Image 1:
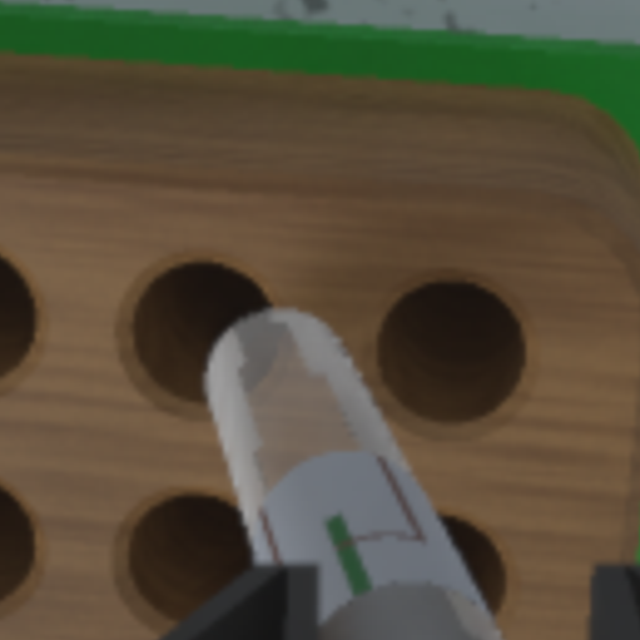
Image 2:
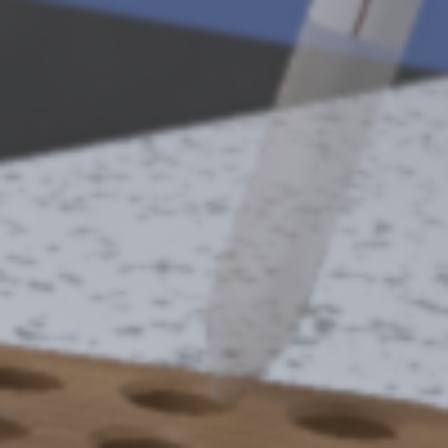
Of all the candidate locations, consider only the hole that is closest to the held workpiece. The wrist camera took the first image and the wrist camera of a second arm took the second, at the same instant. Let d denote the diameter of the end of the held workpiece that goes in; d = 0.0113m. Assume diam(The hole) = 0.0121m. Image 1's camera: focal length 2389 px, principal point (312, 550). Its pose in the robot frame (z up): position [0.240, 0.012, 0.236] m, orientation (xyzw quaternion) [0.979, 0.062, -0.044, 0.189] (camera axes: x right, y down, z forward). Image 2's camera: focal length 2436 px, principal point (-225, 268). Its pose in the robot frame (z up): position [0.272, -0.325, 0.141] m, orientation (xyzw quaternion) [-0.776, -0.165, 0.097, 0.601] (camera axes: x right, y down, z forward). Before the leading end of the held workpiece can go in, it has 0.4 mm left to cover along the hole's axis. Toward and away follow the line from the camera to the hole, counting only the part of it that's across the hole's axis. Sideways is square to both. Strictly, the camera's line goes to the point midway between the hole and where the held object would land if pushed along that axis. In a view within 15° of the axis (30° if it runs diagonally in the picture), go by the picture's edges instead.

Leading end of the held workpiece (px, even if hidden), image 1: (265, 347)
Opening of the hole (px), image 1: (203, 337)
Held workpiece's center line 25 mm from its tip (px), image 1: (302, 437)
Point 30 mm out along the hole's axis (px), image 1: (137, 459)
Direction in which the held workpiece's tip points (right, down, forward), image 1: [-0.12, -0.33, 0.94]
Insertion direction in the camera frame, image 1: [0.11, -0.36, 0.92]
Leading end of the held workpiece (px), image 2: (221, 399)
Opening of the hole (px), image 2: (179, 396)
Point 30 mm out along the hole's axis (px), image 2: (202, 154)
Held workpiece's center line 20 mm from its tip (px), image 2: (277, 246)
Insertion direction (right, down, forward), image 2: [-0.05, 0.96, 0.26]
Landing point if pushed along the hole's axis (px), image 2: (221, 403)
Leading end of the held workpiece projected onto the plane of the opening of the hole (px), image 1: (266, 346)
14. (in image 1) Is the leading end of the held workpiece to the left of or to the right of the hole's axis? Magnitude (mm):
Right, 4.9 mm
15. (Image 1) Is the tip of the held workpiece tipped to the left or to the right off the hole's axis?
Left
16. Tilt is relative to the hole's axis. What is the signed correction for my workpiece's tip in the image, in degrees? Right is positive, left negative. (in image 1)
11.2°
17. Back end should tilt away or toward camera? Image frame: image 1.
away
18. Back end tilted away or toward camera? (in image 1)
toward
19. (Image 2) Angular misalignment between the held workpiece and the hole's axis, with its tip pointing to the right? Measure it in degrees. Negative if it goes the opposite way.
-13.5
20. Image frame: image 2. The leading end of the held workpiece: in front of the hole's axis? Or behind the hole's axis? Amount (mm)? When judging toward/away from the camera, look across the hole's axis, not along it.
In front, 1.0 mm
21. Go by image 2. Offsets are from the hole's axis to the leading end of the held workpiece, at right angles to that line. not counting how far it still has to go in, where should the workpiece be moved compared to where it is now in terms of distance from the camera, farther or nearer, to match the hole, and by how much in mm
farther, 1.0 mm
